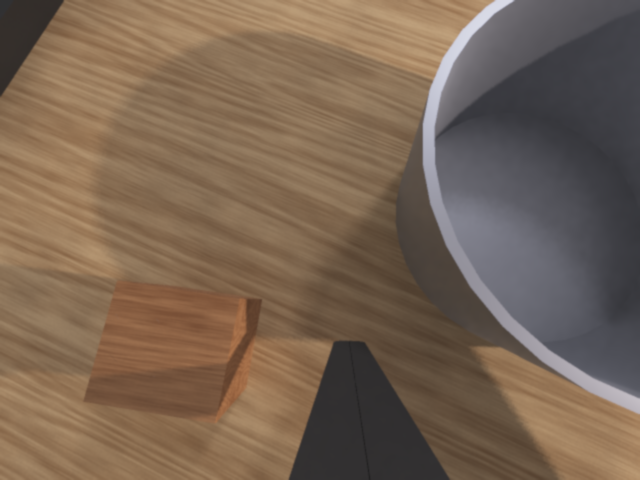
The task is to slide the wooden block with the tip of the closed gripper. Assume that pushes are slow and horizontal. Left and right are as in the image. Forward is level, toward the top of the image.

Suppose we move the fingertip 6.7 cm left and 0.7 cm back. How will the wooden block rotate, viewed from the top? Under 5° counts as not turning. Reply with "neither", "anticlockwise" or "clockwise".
clockwise
